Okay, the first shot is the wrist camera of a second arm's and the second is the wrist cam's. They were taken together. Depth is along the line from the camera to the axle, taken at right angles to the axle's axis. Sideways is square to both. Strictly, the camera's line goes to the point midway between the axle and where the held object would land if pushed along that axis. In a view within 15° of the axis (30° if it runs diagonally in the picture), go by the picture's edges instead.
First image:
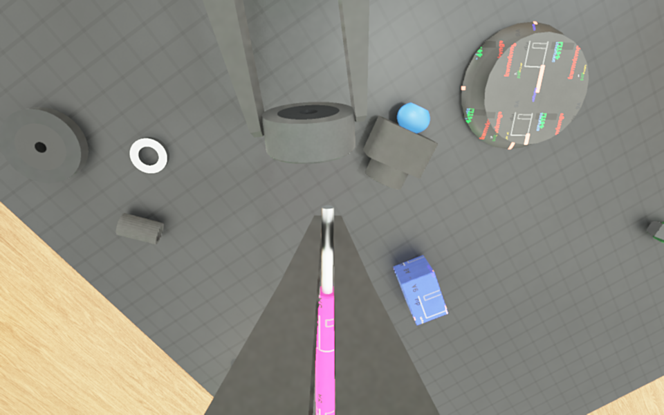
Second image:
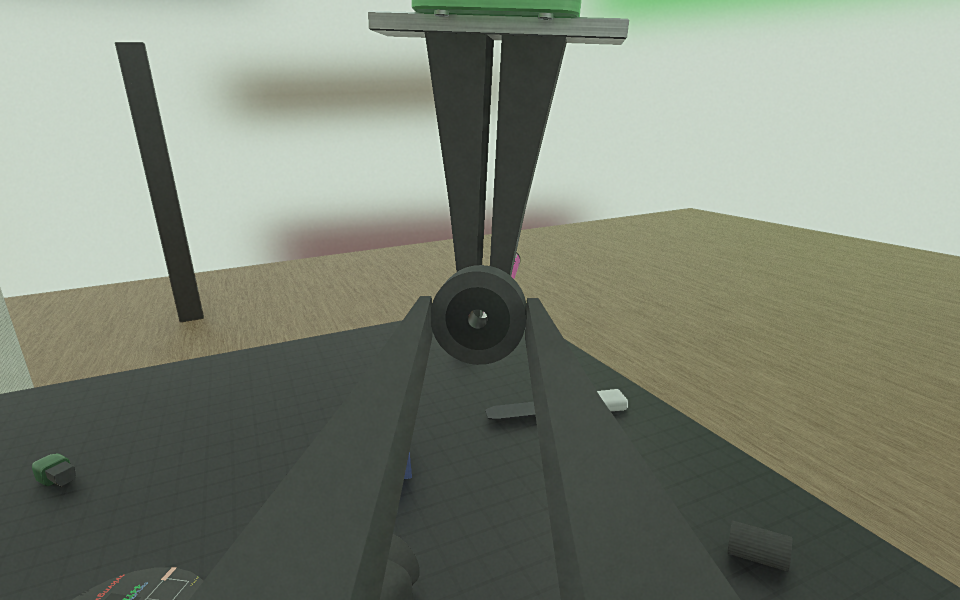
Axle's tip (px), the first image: [327, 207]
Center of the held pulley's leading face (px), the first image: [311, 149]
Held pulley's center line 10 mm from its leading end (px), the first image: [308, 119]
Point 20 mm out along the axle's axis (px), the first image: [328, 161]
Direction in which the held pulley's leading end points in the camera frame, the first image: [0.04, 0.89, 0.46]
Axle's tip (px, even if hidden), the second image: [477, 344]
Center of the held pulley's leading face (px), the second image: [481, 309]
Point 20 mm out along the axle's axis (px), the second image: [468, 367]
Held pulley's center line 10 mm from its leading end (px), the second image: [478, 317]
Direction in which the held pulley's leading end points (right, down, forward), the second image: [0.10, -0.23, 0.97]
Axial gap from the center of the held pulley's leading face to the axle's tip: 30.0 mm
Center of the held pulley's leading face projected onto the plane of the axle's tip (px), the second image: [494, 280]
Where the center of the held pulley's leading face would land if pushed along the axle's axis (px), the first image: [311, 232]

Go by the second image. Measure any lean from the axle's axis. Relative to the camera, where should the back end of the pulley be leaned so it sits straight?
Away from the camera

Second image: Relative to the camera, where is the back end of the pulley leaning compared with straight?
Toward the camera

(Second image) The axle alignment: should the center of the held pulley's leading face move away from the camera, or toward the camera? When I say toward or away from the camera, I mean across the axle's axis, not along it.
Away

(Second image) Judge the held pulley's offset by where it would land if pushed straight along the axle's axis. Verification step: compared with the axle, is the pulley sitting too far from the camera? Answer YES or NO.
NO

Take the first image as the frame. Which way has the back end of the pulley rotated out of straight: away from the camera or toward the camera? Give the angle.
Toward the camera, 8°

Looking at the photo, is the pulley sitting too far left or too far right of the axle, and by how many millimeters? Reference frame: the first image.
Too far left, 6.2 mm

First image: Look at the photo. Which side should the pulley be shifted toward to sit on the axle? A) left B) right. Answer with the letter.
B
